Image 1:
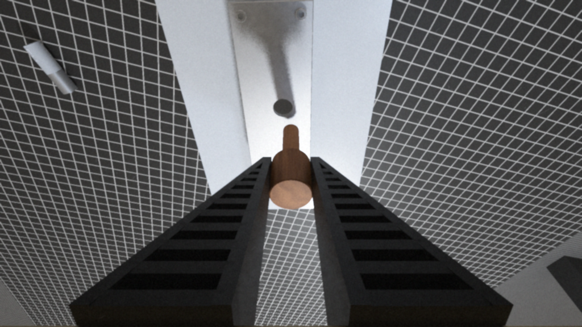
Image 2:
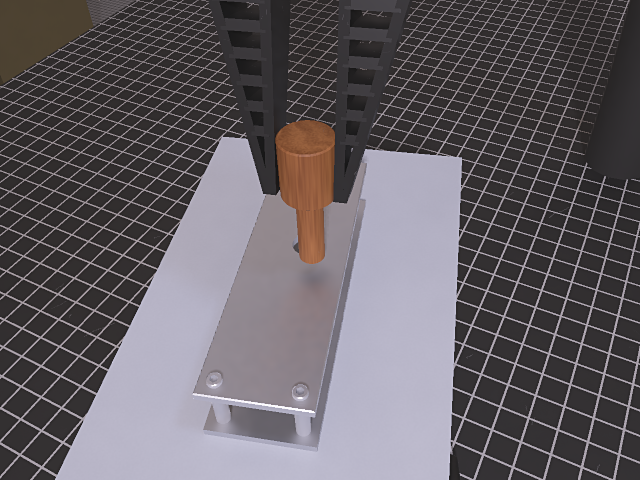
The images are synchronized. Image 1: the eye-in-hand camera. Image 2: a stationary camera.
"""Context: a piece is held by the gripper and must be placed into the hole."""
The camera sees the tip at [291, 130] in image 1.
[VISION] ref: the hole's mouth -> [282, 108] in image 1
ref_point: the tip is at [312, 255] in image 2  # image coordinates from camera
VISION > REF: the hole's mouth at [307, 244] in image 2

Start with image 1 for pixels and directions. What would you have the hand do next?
Shift the piece 4.8 mm left and 10.9 mm to the near side. Then slide it straight in.
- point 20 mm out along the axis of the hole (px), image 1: [281, 126]
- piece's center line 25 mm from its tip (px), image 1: [291, 157]
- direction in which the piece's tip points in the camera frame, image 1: [0.00, -0.63, 0.78]
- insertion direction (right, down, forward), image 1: [0.00, -0.63, 0.78]
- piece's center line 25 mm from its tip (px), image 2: [309, 202]
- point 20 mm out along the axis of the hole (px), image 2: [304, 204]
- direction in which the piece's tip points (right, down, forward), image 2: [0.03, 0.71, 0.70]
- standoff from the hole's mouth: 6.0 mm
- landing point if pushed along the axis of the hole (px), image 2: [312, 266]
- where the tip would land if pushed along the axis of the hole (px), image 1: [291, 125]
